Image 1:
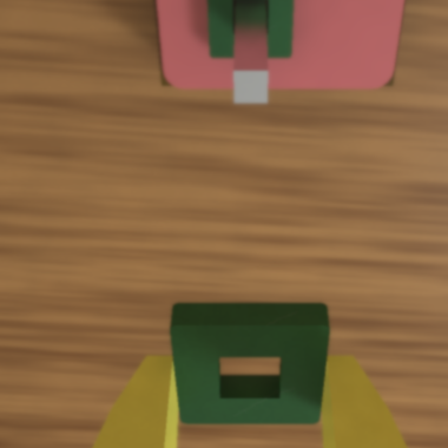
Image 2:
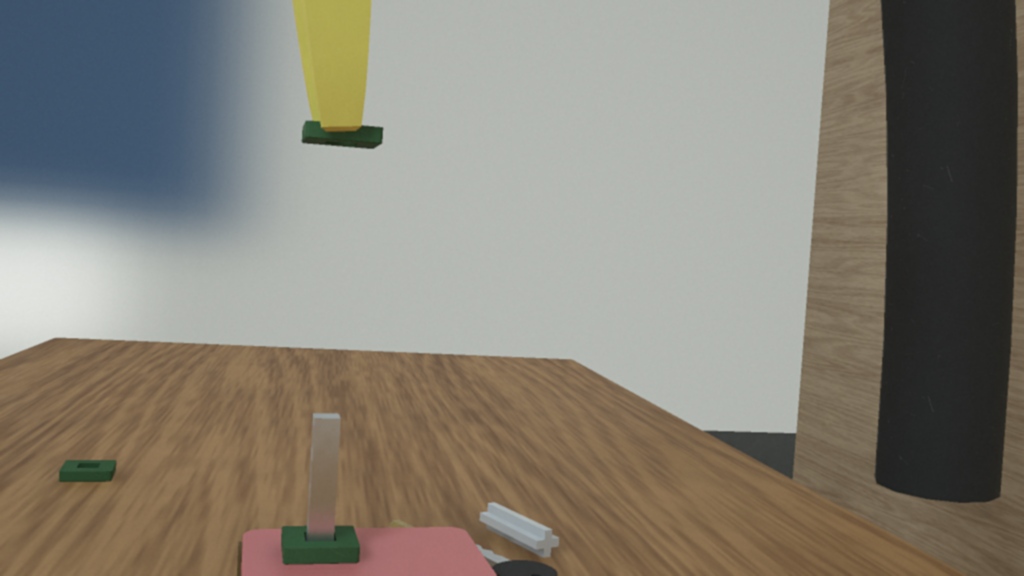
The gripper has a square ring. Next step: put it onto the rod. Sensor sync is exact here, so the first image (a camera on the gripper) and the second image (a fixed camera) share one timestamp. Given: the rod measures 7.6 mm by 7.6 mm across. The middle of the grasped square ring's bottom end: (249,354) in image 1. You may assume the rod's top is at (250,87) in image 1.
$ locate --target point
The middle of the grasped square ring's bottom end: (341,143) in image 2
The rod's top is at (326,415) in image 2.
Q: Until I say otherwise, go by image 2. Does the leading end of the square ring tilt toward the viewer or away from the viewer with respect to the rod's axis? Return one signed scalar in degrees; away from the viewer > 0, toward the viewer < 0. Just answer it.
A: 0

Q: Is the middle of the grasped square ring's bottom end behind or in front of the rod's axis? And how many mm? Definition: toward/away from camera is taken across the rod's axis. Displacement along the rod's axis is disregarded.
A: 0 mm

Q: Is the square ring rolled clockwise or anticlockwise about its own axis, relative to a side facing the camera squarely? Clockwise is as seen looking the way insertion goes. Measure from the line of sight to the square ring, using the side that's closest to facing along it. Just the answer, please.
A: anticlockwise

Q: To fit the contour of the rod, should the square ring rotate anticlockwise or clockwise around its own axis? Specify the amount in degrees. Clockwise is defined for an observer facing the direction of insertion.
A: 0°
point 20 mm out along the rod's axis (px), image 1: (250,135)
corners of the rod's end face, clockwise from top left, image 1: (233,70), (268,70), (267,102), (234,102)
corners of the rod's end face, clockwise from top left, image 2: (313,413), (338,413), (340,418), (314,418)
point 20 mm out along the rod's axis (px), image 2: (330,349)
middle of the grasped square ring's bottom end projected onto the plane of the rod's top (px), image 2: (325,415)
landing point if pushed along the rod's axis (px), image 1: (249,88)

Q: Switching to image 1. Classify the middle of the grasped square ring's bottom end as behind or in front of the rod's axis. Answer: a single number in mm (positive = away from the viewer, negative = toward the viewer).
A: 0
